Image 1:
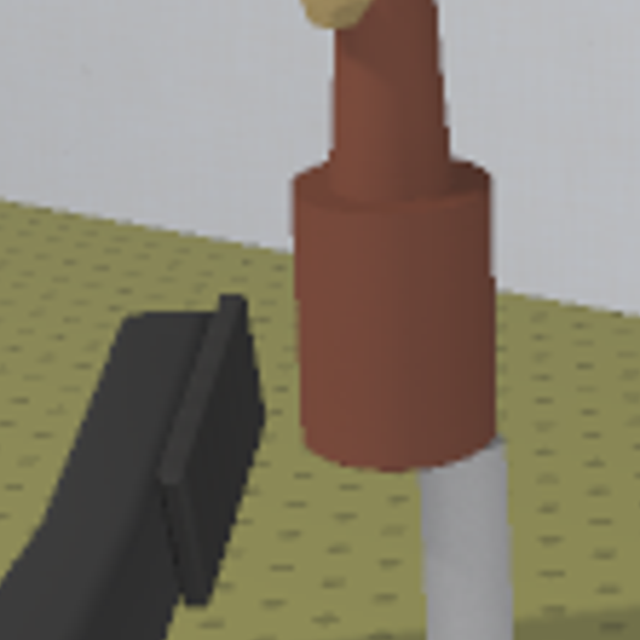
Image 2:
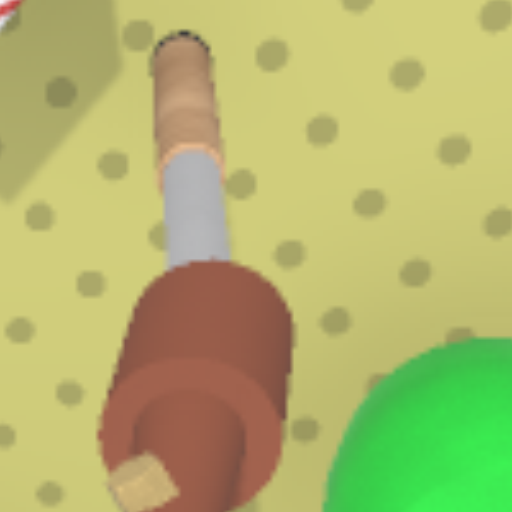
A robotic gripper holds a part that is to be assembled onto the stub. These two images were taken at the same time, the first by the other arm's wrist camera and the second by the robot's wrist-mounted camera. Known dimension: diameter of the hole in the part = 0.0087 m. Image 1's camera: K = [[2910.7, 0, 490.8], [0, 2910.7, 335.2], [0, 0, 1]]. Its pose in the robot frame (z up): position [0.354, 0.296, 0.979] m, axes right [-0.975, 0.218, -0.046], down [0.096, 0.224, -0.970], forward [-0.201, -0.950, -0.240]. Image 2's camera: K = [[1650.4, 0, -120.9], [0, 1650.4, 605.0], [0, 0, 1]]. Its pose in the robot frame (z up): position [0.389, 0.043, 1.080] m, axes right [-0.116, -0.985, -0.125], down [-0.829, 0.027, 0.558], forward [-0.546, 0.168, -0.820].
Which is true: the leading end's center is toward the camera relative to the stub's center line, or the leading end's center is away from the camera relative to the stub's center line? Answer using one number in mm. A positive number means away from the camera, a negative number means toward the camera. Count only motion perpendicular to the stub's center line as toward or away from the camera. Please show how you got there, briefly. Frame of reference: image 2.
Image 2: leading end at [210, 335], stub at [208, 377]
Image 1: leading end at [399, 434], stub at [461, 441]
Let g be the gap along the axis, d the offset away from image 2's camera, and s the offset to the right in image 2
s ≈ 0.6 mm
In image 2 it looks -4.6 mm out along the axis: 0.44 g + 0.9 d = -4.6
In image 1 it looks 1.0 mm out along the axis: 0.96 g + 0.07 d + 0.26 s = 1.0
Solving: g = 1.3 mm, d = -5.7 mm
Answer: -5.7
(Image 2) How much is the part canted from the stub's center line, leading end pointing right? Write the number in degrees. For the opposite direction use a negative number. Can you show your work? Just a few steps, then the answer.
Leading end at [210, 335]
30 mm back along its center line: [183, 465]
If it were straight, that would be at [222, 465]
The difference has a component of 38.6 px left
At about 10.38 px/mm, that's 38.6 / 10.38 = 3.7 mm
Its tail end leans asin(3.7 / 30) = 7° that way, so its leading end points right
Answer: 7
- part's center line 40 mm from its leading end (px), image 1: [386, 19]
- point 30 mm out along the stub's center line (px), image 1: [445, 127]
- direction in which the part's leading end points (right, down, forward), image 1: [0.02, 0.93, 0.36]
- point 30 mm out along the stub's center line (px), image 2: [220, 509]
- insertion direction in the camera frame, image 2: [0.12, -0.56, 0.82]
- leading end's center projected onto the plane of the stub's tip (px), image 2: [210, 330]
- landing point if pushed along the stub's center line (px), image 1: [400, 446]
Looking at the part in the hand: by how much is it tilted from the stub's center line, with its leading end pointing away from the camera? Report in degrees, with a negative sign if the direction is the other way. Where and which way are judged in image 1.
7
